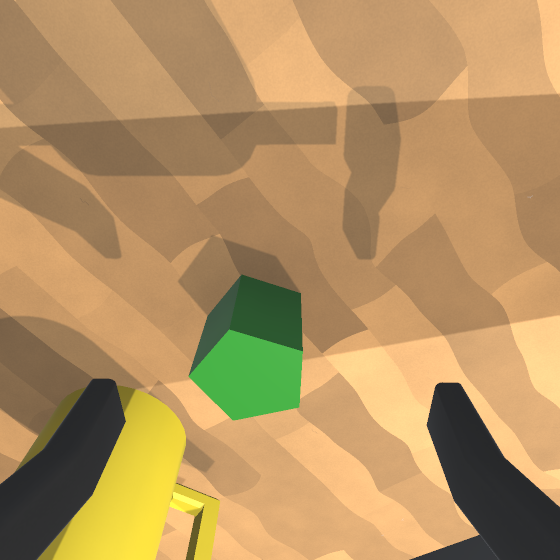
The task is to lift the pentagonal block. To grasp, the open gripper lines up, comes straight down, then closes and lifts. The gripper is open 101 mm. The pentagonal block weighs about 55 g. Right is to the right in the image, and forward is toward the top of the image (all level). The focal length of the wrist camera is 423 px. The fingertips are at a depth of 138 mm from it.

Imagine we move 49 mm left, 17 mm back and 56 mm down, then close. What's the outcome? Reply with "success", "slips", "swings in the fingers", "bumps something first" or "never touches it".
bumps something first

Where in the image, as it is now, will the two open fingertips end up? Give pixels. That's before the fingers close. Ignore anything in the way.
(66, 338) and (282, 340)

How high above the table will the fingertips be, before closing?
12 mm

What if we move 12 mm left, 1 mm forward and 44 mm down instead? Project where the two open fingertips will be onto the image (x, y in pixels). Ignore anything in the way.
(128, 323) and (370, 325)

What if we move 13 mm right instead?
(161, 403) and (472, 407)
